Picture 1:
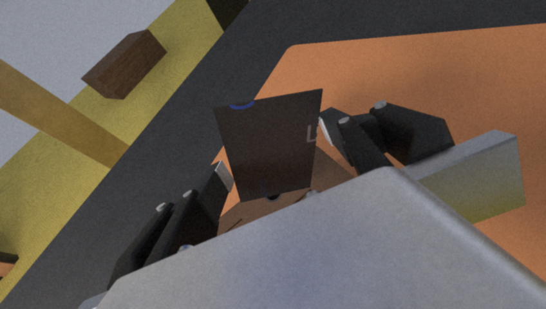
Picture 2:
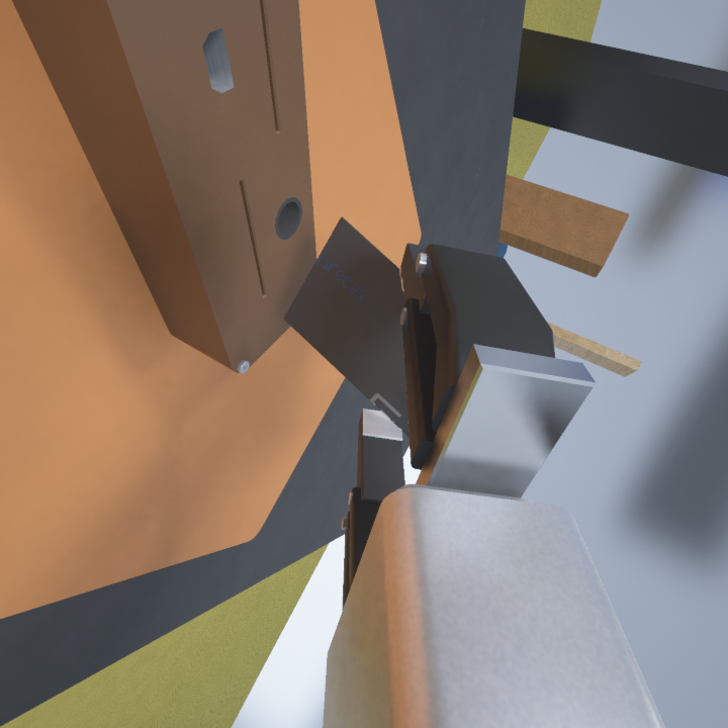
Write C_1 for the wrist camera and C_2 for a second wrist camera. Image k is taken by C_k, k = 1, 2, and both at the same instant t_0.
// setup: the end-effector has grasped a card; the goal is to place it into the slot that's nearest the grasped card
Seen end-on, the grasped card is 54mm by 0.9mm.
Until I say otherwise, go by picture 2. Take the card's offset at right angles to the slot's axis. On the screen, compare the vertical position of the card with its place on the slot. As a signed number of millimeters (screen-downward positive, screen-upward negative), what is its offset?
+0.7 mm
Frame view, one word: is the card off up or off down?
down
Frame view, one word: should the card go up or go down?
up
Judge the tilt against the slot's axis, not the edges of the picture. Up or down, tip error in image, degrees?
Up 18°
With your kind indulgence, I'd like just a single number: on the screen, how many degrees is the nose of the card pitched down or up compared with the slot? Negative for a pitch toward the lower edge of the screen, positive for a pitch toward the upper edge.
+18°
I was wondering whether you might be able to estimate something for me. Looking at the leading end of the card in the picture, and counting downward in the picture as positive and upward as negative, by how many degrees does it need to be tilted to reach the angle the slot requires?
+18°
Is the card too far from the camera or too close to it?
Too far from the camera, by 2.5 mm.
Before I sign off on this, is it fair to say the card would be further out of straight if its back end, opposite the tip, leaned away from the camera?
Yes
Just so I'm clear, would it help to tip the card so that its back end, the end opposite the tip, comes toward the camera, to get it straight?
Yes
